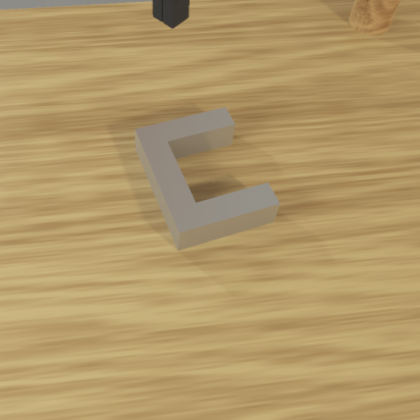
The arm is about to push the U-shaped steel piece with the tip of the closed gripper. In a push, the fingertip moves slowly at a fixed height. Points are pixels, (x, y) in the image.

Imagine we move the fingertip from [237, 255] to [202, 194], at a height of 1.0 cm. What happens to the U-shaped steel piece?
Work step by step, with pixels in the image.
In the image, it goes mostly up.
The center of mass is at [193, 177].
The push's line passes through the center of mass.
Pushing up, through the center of mass, slides it with almost no turn.
Answer: It slides along with almost no turn.
